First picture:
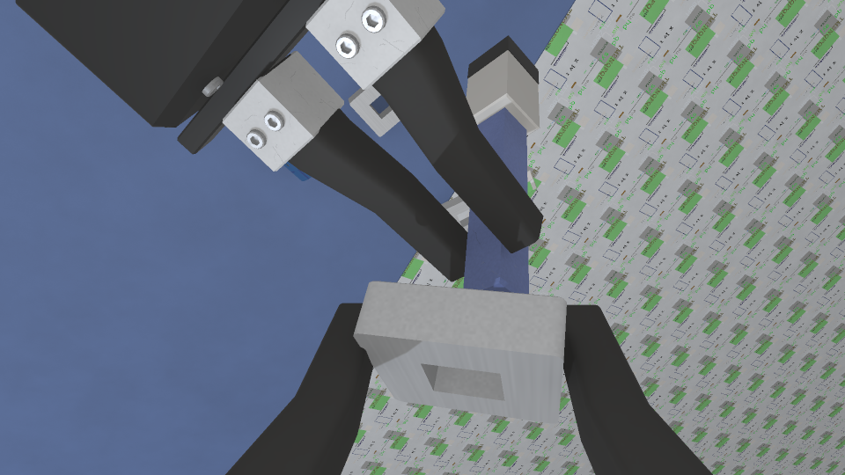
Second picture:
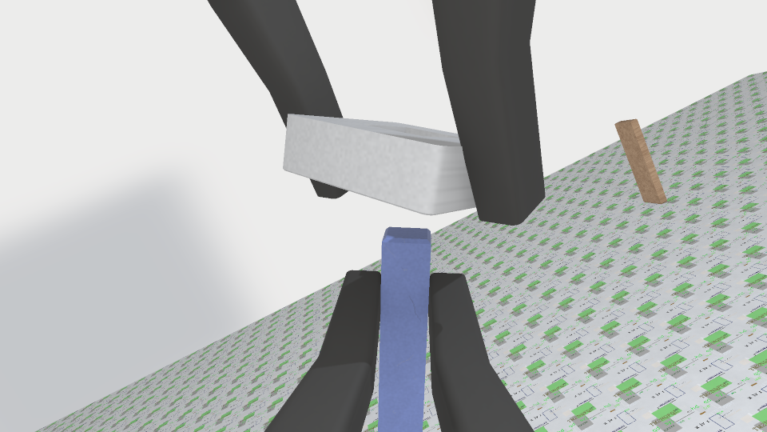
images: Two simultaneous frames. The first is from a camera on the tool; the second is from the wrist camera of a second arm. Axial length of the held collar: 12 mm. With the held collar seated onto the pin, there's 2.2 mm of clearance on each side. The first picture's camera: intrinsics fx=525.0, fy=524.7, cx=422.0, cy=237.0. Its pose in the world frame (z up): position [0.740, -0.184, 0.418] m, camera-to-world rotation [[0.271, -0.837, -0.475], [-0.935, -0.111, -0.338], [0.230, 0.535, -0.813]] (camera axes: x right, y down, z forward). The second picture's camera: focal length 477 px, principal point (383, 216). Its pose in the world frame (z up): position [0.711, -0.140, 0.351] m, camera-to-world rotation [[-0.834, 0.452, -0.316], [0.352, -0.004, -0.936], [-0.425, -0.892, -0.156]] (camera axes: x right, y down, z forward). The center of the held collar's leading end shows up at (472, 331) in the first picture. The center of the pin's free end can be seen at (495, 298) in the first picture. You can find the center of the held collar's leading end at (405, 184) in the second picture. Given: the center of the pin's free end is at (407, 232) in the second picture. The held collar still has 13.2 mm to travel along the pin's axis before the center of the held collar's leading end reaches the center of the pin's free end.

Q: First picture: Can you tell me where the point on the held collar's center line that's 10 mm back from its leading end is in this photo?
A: (465, 375)
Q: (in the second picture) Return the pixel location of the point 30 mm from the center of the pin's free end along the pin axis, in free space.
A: (411, 105)
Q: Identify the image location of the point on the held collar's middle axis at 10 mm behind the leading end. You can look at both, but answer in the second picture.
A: (412, 138)
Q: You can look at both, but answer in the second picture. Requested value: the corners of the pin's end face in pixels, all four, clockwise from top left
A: (389, 226), (427, 228), (427, 239), (386, 237)
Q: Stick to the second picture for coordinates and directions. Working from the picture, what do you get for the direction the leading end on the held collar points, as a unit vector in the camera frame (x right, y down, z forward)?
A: [-0.14, 0.96, 0.24]
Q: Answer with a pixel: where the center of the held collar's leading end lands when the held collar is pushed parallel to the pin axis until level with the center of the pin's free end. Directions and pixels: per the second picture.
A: (403, 242)
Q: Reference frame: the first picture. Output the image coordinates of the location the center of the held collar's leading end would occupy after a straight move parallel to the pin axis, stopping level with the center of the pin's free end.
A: (475, 281)
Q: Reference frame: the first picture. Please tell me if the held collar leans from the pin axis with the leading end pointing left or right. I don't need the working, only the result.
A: Right
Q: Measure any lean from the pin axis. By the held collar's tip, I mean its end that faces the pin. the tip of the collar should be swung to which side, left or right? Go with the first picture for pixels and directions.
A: left
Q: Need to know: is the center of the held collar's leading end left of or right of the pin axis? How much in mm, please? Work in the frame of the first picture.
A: 4.9 mm left
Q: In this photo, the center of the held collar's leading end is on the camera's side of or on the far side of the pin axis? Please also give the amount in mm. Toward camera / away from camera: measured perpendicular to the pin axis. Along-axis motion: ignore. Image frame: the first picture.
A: 6.7 mm to the camera's side
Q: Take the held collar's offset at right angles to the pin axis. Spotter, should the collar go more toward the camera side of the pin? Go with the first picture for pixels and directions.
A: No
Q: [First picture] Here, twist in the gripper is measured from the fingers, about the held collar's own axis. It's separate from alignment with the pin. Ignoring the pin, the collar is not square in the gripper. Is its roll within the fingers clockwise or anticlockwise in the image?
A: Anticlockwise
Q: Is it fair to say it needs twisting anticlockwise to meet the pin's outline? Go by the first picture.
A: Yes
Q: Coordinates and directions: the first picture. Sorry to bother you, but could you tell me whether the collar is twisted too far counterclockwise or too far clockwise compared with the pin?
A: Clockwise
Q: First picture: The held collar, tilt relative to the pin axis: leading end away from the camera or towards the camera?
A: Towards
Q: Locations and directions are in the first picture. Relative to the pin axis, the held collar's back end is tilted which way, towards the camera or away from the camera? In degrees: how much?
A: 4.6 degrees away
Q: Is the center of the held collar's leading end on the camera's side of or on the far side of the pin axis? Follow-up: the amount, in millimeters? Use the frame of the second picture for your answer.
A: 8.3 mm to the camera's side
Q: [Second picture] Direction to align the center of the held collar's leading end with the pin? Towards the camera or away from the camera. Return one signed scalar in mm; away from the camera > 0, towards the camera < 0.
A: 8.3
